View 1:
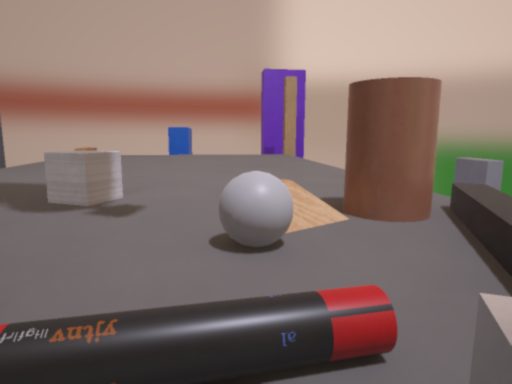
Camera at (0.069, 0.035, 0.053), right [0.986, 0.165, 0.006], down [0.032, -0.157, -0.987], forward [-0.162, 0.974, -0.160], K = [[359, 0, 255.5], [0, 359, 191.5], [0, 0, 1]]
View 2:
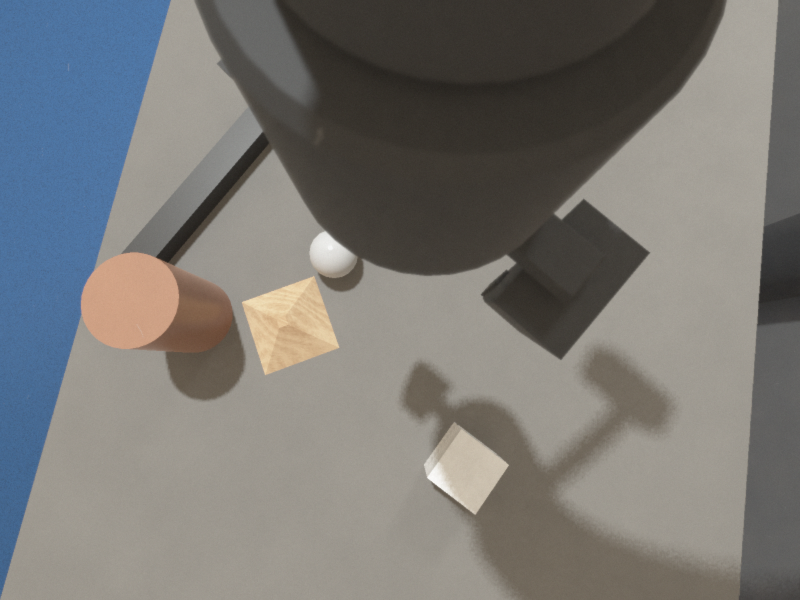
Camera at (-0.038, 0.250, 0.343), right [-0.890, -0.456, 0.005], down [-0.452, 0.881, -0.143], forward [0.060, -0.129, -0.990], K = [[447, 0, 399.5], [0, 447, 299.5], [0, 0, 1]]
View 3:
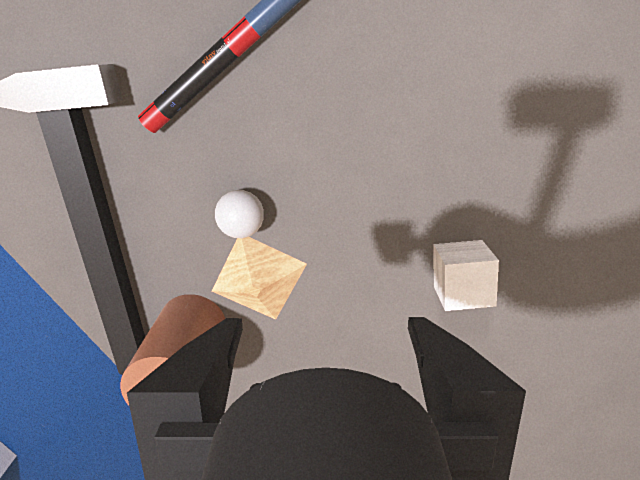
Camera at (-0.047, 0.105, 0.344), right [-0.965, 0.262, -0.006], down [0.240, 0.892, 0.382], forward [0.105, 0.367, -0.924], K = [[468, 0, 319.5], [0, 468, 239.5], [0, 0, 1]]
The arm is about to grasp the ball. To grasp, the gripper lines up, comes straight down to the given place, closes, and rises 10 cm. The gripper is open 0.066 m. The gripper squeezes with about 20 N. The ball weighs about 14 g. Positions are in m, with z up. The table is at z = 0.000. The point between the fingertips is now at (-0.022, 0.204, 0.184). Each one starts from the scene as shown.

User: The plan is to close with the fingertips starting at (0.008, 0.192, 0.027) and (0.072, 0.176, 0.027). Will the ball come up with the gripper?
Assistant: No

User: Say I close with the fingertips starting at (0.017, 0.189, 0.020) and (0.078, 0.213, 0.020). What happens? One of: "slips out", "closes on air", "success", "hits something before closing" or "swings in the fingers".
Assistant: success

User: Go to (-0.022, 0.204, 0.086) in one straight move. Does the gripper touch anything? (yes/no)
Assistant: no
